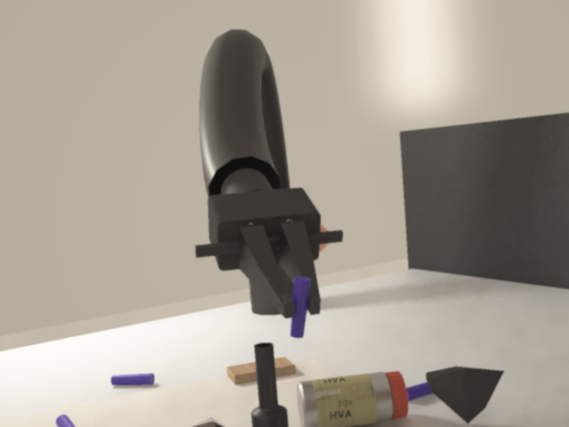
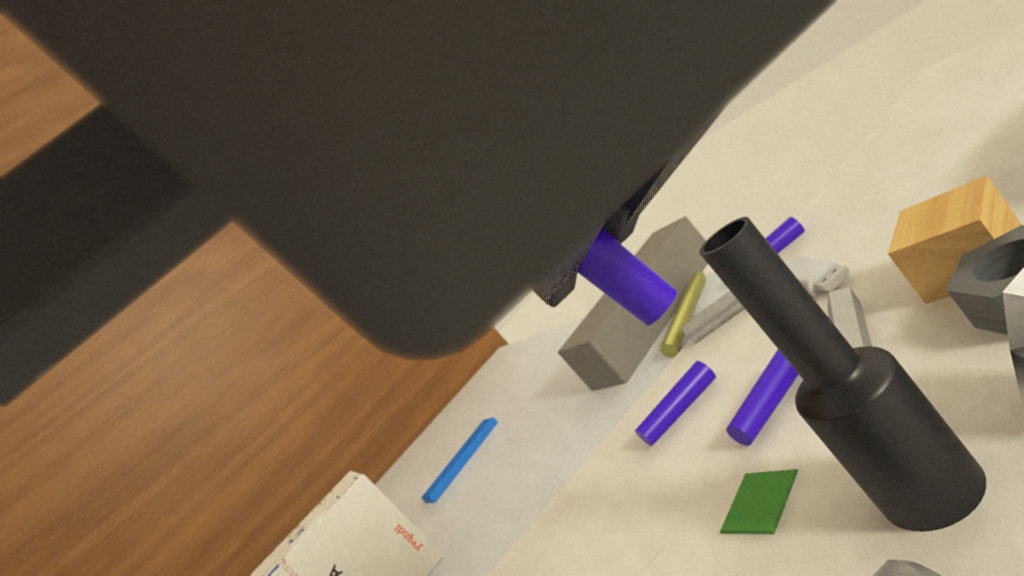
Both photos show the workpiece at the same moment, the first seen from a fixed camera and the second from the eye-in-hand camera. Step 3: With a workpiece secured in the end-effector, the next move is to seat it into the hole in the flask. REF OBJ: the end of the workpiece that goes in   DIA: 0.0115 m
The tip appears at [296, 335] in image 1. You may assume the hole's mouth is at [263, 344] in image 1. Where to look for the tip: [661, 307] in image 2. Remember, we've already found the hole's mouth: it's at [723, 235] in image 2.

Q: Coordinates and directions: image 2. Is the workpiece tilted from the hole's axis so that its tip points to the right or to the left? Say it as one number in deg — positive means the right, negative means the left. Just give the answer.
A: 11

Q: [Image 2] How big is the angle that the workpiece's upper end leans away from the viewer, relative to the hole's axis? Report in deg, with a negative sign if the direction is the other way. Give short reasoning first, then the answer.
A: If it were straight, the workpiece would be seen about 72° from end-on
It's seen about 76° from end-on
Its upper end leans 76 - 72 = 4° away from the viewer, so its tip points toward the viewer
=> 4

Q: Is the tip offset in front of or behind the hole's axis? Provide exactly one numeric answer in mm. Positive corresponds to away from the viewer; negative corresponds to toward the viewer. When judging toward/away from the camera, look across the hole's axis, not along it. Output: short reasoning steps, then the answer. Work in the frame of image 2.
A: Image 2: tip at [661, 307], hole at [723, 235]
Image 1: tip at [296, 335], hole at [263, 344]
Let g be the gap along the axis, d the offset away from image 2's camera, and s the offset to the right in image 2
s ≈ -22.0 mm
In image 2 it looks -4.7 mm out along the axis: 0.96 g + 0.28 d + 0.02 s = -4.7
In image 1 it looks 4.6 mm out along the axis: 0.97 g - 0.25 d + 0.06 s = 4.6
Solving: g = 1.2 mm, d = -19.2 mm
=> -19.2

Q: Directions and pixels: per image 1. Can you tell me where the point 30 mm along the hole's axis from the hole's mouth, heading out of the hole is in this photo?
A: [260, 305]

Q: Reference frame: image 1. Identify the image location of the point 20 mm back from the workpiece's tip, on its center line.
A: [299, 310]

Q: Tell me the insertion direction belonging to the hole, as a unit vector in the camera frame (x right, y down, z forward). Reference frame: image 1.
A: [0.08, 0.99, 0.08]

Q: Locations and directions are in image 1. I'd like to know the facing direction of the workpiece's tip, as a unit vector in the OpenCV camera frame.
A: [-0.10, 0.98, 0.18]

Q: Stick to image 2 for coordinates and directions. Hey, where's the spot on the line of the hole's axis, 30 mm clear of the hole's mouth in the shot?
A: [648, 143]

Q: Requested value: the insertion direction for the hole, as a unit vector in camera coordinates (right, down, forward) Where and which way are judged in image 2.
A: [0.66, 0.74, 0.14]

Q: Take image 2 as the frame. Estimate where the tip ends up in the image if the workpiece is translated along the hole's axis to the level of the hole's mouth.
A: [664, 311]

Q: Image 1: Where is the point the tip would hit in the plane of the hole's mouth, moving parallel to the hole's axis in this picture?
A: [296, 337]
